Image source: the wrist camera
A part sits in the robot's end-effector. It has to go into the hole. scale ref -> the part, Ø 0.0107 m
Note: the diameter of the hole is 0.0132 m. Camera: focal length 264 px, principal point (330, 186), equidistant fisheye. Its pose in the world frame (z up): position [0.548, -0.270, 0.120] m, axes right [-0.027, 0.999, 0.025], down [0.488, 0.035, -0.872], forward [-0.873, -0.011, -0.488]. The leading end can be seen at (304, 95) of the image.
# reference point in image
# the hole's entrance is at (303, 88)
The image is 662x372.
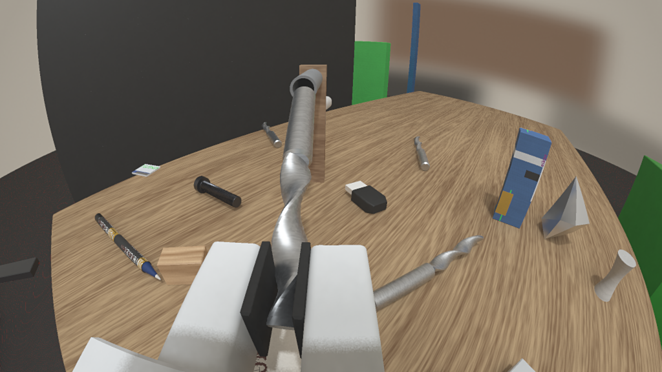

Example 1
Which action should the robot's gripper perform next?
Swing the part's tail end 2° left and 21° toward the top of the picture, pivoting on its leading end. Shift the part 4.8 mm left and 1.4 mm toward the bottom of the picture. Then guide it straight in.
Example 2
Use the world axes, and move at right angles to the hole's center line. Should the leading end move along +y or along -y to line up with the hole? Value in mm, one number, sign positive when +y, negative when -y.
-4.7
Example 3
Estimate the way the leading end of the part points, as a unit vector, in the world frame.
[-0.93, -0.05, 0.36]
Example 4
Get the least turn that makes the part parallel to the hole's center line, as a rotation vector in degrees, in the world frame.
[0, -21, -3]
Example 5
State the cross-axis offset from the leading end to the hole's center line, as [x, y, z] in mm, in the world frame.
[0.0, -4.7, -1.6]
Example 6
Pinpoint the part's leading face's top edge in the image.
(304, 87)
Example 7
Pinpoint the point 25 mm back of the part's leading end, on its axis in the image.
(300, 125)
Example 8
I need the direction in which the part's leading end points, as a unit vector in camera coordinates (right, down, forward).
[-0.02, -0.77, 0.64]
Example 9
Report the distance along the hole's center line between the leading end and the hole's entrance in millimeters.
Unclear when looking along the axis: about 24 to 42 mm. A side view would help.
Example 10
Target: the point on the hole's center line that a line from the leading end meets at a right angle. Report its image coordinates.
(294, 98)
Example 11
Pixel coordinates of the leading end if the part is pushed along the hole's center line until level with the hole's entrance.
(311, 86)
